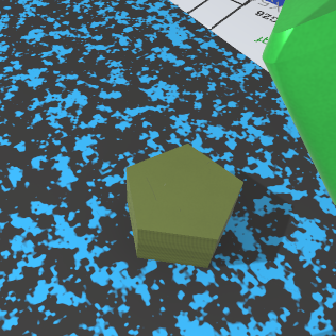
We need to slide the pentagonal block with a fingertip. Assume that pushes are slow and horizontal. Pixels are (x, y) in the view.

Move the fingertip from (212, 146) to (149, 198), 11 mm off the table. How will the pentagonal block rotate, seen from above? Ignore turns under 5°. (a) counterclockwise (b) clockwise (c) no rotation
a
